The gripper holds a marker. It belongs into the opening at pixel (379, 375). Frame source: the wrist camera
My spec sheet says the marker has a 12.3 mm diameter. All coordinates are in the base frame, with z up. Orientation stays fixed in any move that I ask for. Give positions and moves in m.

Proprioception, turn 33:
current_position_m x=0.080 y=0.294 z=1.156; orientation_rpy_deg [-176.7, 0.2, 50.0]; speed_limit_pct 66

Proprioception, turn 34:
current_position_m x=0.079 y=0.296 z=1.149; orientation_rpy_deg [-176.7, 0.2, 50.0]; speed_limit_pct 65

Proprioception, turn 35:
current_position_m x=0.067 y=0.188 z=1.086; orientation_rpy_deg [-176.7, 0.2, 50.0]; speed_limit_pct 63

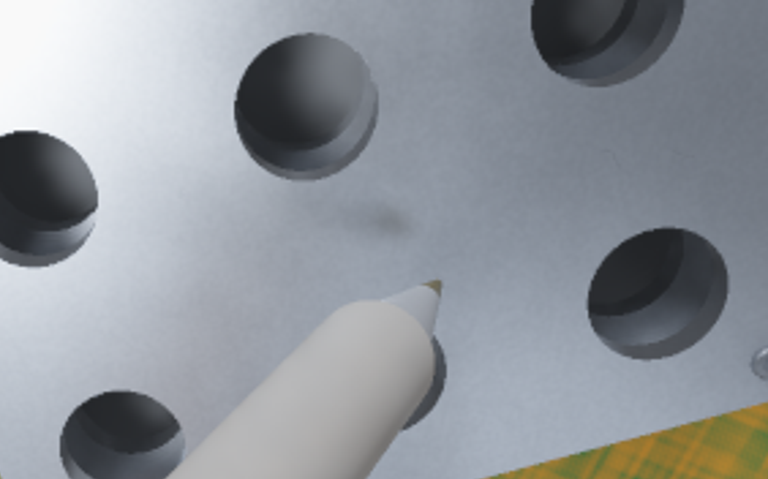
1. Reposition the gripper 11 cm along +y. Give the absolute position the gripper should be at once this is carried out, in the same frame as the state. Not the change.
x=0.067 y=0.298 z=1.086
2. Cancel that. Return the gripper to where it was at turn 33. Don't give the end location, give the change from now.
x=0.013 y=0.106 z=0.070
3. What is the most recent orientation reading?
[-176.7, 0.2, 50.0]
